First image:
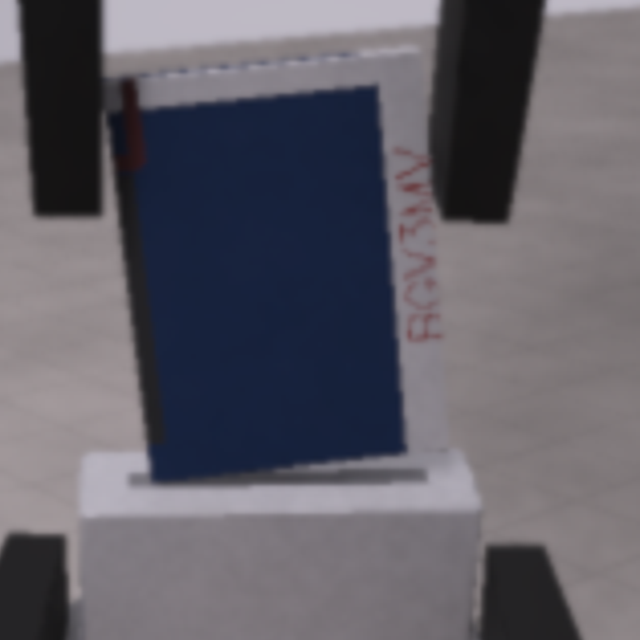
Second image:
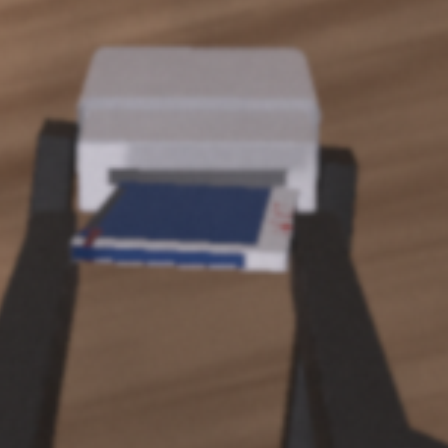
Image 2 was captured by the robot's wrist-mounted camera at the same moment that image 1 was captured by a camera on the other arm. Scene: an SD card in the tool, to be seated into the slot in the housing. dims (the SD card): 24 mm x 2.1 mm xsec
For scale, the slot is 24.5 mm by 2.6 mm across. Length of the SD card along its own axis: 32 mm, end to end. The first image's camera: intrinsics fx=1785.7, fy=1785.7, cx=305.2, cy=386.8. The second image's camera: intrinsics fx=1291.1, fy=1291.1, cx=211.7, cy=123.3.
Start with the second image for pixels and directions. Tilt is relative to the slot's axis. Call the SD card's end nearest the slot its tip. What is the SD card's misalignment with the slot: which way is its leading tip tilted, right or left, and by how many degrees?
Right, 6 degrees
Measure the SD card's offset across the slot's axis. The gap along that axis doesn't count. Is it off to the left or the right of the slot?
right
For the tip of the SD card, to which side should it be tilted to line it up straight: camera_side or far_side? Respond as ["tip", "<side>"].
["tip", "camera_side"]
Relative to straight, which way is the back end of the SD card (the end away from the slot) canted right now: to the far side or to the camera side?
Camera side
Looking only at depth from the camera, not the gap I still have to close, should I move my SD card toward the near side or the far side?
Toward the near side.
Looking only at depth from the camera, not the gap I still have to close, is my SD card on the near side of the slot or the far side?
It's on the far side.
